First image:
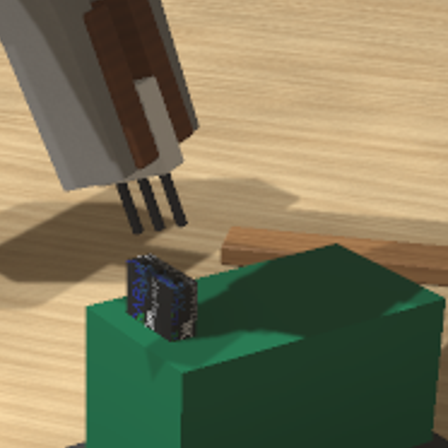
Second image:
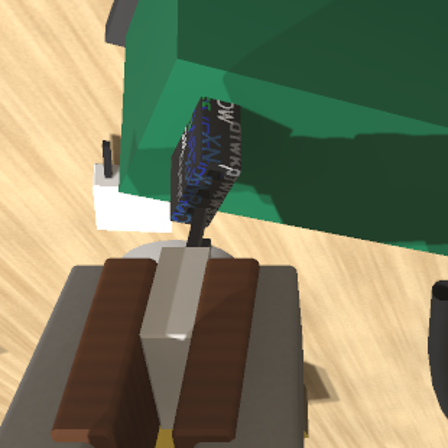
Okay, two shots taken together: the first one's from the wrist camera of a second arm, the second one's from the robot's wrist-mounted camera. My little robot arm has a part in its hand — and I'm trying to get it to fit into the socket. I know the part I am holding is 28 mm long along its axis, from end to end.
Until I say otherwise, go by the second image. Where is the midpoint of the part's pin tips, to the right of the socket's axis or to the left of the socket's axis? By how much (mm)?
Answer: Right, 0.2 mm
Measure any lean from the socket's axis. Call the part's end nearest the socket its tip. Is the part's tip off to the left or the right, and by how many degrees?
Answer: The right, 7°
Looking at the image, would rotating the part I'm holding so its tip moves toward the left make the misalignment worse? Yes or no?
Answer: No
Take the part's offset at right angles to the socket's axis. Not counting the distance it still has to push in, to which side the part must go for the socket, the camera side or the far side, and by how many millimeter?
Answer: To the far side, 0.7 mm.
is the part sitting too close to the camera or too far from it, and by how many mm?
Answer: too close to the camera, 0.7 mm
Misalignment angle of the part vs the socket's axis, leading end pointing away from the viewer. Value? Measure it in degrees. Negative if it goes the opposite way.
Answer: 20
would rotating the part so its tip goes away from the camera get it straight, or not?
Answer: no
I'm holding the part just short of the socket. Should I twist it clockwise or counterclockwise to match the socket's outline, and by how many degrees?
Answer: Clockwise, 26 degrees.
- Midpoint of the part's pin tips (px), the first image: (160, 229)
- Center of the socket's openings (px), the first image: (161, 270)
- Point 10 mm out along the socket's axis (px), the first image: (162, 221)
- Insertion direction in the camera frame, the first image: [0.00, 0.91, 0.41]
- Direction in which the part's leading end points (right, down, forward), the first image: [0.34, 0.91, 0.25]
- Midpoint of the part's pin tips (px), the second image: (205, 242)
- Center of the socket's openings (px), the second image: (204, 196)
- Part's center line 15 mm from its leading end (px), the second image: (190, 314)
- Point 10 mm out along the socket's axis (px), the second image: (204, 256)
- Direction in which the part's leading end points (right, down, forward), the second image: [0.00, -0.69, 0.72]
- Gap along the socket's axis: 8.2 mm
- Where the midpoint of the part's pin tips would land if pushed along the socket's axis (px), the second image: (205, 193)
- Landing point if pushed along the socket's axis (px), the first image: (159, 269)
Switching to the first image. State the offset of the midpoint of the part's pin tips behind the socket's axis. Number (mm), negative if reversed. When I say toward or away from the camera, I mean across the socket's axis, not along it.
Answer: 0.6
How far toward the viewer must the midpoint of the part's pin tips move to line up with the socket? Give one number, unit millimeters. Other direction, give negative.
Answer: 0.6
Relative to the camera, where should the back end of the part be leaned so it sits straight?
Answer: Toward the camera
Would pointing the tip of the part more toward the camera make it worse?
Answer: Yes
